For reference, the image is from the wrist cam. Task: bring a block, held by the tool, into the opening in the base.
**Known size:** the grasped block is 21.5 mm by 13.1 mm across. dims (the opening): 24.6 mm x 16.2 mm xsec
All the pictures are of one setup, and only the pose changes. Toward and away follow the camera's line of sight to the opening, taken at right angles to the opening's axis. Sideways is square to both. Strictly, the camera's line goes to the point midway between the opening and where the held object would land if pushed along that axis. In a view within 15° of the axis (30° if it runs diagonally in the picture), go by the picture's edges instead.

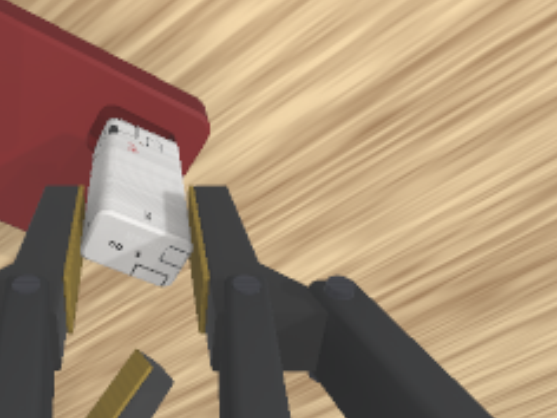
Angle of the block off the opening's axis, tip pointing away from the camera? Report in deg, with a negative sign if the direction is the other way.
0

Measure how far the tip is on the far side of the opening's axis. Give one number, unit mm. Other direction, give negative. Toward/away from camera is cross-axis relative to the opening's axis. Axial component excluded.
-1.5

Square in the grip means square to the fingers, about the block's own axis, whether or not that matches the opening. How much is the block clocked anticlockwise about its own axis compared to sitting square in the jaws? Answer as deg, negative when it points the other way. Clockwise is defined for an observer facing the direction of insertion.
-25
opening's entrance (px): (130, 141)
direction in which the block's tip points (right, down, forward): [0.02, -0.52, 0.85]

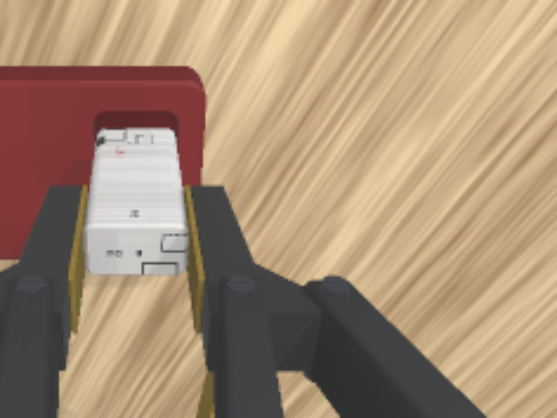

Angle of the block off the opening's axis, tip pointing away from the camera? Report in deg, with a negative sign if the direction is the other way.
0

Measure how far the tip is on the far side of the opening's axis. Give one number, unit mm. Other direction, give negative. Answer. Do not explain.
0.0

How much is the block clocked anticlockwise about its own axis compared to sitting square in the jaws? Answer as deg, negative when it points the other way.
0
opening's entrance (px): (136, 137)
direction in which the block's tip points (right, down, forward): [0.02, -0.52, 0.85]

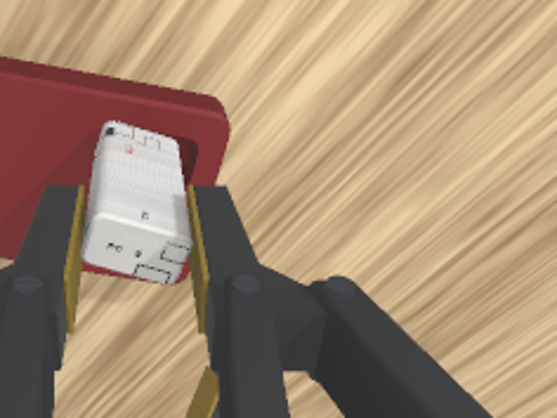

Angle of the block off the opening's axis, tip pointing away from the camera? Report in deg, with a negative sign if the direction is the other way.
0

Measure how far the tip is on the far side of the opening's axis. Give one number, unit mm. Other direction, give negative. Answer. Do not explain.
-4.2

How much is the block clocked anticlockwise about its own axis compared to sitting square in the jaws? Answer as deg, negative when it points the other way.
-19
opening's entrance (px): (152, 158)
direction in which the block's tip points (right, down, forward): [0.02, -0.52, 0.85]

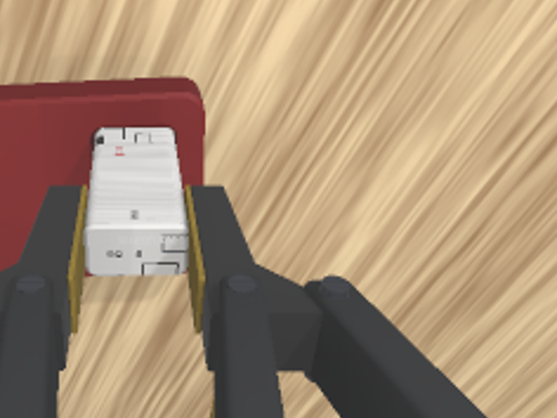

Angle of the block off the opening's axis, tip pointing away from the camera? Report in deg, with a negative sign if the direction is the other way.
0

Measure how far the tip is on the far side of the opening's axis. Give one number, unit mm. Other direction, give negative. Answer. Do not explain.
-2.2

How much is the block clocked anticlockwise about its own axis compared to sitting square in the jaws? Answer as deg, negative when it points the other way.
0
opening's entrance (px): (134, 152)
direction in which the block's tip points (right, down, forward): [0.01, -0.53, 0.85]

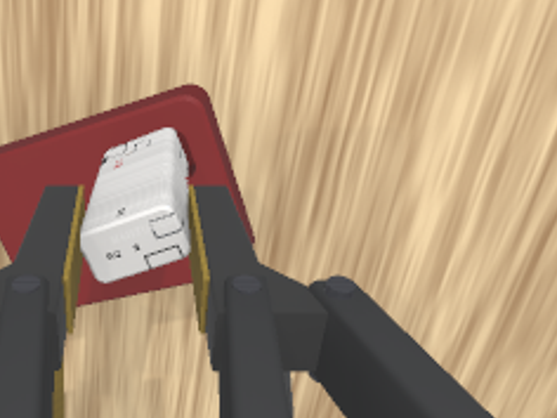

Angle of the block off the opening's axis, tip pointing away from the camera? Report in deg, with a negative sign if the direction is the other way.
3

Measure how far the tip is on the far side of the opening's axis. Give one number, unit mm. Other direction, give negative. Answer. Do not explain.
-5.3

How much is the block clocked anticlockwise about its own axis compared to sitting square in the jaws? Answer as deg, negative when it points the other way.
23
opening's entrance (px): (152, 162)
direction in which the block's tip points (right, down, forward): [0.08, -0.45, 0.89]

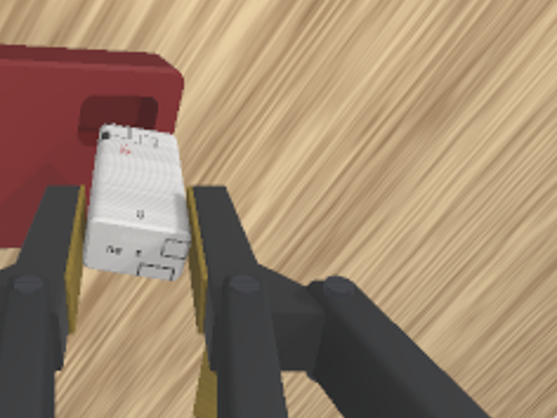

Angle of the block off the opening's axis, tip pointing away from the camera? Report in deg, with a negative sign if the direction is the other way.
16

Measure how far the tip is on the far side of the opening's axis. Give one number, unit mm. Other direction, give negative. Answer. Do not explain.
1.5

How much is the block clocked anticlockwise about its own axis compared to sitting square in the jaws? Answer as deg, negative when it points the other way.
-11
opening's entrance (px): (118, 121)
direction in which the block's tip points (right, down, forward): [0.02, -0.52, 0.85]

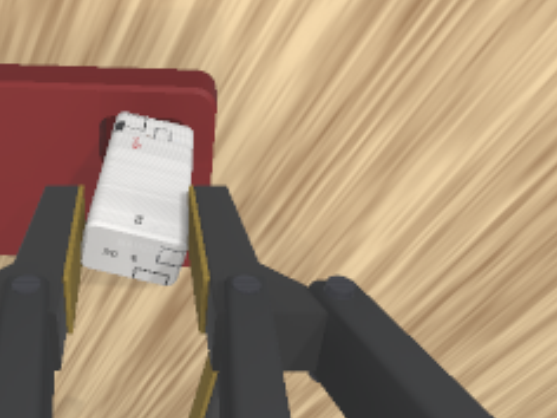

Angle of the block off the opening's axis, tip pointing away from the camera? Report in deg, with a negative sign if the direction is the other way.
-2

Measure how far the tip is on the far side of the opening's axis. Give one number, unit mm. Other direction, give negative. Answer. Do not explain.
-2.9

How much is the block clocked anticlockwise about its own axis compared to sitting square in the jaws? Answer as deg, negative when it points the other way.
-12
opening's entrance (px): (142, 143)
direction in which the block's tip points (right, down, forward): [0.12, -0.59, 0.80]

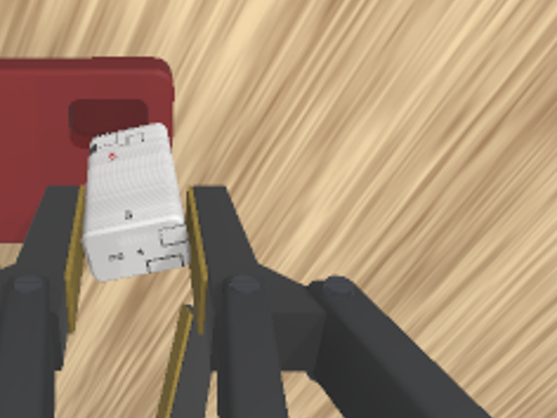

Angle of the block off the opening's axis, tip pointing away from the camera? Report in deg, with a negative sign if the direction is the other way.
0

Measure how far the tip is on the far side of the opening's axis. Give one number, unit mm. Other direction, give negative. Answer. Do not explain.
-0.6

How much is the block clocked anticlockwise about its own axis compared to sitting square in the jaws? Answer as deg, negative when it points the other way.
12
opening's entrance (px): (108, 124)
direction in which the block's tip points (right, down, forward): [-0.01, -0.52, 0.86]
